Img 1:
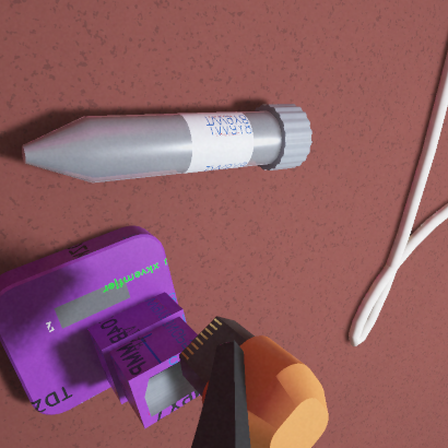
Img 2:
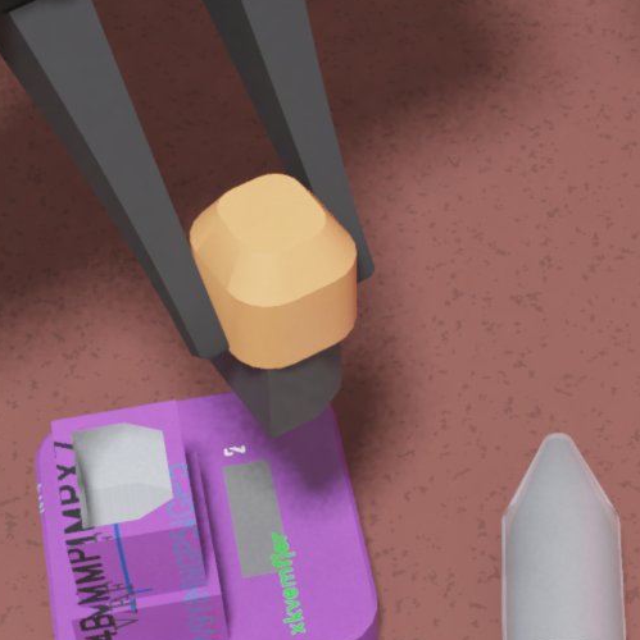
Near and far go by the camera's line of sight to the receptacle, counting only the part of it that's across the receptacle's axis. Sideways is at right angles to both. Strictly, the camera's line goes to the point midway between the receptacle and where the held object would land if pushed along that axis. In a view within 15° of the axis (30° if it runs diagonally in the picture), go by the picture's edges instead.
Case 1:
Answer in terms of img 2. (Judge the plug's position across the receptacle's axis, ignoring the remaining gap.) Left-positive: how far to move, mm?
26 mm

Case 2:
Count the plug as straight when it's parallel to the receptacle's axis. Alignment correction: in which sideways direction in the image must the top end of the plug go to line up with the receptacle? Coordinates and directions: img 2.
Left

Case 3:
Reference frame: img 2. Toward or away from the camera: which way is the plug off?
Toward the camera

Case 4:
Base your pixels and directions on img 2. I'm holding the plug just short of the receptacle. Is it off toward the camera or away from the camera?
It's off toward the camera.

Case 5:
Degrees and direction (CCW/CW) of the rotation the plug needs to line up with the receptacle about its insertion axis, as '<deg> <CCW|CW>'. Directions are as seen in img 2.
22.2 CW

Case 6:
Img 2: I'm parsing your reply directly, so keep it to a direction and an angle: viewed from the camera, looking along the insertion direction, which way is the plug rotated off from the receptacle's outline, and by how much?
counterclockwise 22.2°

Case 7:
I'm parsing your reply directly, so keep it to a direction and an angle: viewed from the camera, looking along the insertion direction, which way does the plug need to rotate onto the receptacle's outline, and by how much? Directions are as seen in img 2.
clockwise 22.2°
